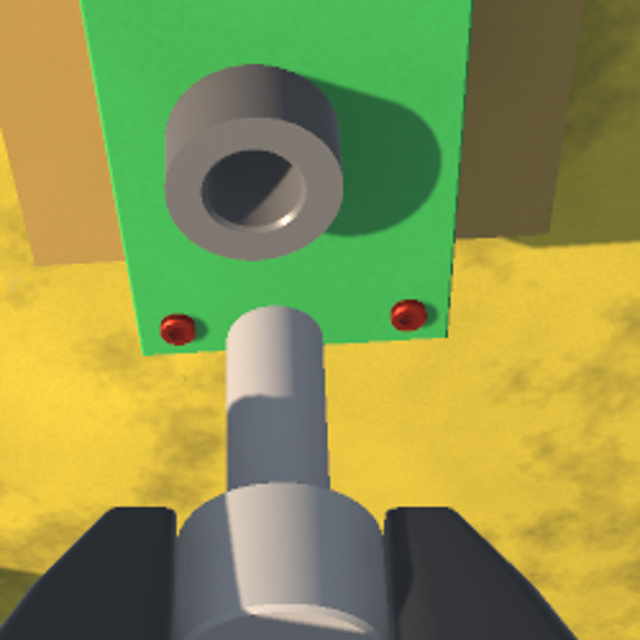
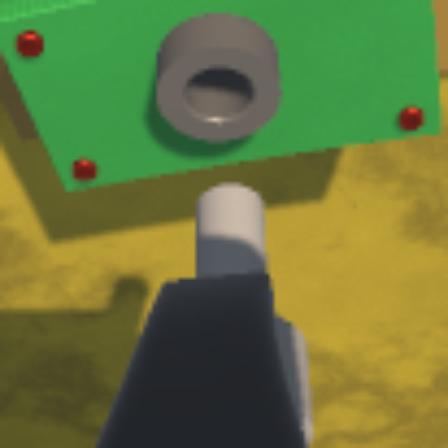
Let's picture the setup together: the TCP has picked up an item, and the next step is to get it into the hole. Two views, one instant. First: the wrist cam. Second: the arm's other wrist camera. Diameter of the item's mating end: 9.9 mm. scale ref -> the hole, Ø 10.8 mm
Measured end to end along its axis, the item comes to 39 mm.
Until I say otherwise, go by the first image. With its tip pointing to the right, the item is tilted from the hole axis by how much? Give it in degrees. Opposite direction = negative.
+1
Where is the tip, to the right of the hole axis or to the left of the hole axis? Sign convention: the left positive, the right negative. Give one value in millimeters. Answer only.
-1.7
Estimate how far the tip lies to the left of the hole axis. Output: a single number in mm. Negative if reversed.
-1.7
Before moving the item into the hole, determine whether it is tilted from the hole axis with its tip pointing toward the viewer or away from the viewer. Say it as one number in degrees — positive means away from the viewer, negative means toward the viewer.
0
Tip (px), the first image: (274,340)
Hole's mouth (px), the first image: (253,192)
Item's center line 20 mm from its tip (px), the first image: (278,494)
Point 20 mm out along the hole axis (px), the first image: (257,321)
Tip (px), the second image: (229,208)
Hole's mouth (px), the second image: (218,95)
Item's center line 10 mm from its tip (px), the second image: (231,259)
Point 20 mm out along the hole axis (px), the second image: (222,183)
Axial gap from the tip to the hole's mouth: 23.6 mm
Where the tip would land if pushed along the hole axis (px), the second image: (225,102)
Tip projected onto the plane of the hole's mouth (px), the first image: (269,186)
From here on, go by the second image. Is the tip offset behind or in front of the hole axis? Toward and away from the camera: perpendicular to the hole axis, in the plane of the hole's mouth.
Behind
